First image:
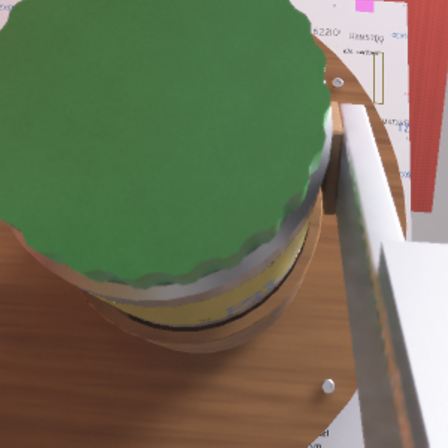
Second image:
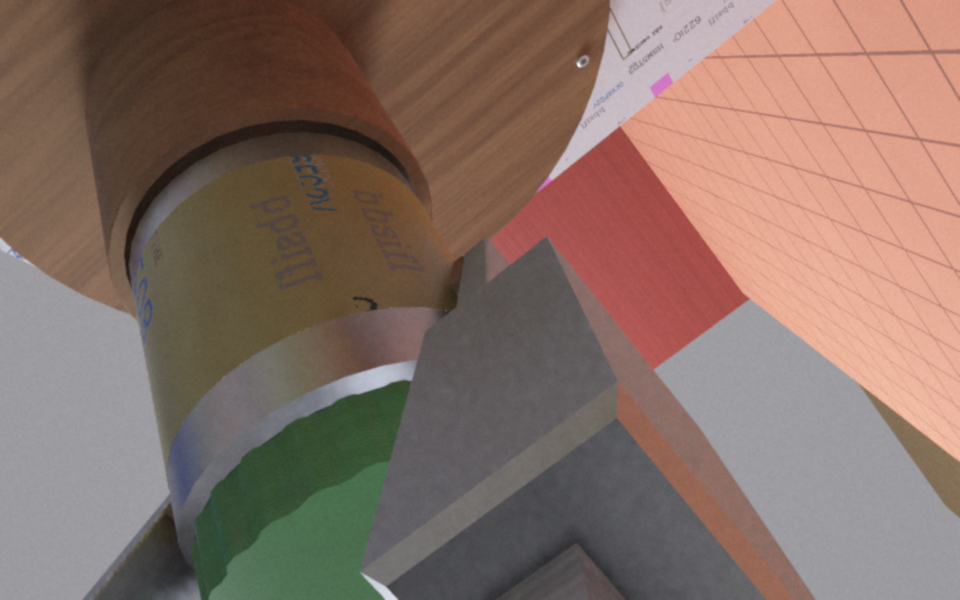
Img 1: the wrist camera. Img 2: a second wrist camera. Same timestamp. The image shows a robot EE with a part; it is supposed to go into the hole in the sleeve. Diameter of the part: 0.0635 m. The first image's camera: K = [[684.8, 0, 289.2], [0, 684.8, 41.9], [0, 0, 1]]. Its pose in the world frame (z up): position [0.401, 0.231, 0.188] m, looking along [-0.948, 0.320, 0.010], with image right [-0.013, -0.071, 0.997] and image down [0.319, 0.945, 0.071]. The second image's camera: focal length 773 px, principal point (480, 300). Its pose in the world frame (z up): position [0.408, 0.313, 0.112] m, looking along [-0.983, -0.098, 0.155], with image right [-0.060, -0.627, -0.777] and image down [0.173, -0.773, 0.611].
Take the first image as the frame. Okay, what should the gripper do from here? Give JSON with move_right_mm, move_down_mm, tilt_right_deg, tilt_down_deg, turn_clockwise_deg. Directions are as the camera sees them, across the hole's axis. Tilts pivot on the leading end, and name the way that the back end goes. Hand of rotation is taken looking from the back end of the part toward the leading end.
{"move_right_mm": -0.3, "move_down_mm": 0.1, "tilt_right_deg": 0, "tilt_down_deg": 0, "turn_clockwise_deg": 0}
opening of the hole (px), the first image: (191, 201)
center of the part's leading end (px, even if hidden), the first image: (192, 200)
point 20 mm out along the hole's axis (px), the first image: (184, 182)
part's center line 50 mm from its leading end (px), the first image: (171, 143)
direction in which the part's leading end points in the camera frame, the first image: [-0.04, 0.44, 0.90]
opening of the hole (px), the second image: (283, 248)
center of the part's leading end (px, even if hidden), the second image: (283, 252)
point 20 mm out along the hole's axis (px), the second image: (307, 309)
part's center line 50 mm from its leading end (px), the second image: (350, 425)
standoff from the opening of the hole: 0.8 mm
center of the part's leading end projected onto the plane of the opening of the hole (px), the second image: (282, 249)
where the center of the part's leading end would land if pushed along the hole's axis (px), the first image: (192, 201)
